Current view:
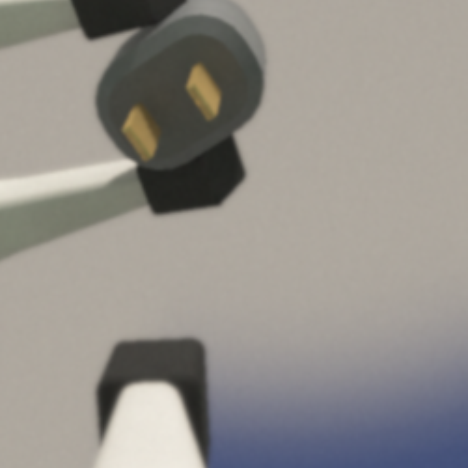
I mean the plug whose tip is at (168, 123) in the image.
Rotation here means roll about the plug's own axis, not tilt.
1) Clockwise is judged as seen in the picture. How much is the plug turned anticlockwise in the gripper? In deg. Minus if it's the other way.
15

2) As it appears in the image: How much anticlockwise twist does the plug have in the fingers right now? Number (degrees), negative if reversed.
15

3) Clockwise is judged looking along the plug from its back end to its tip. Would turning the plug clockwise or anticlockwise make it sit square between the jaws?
Anticlockwise

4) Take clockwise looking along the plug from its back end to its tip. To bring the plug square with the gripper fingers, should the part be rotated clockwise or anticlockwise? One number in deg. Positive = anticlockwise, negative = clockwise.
15
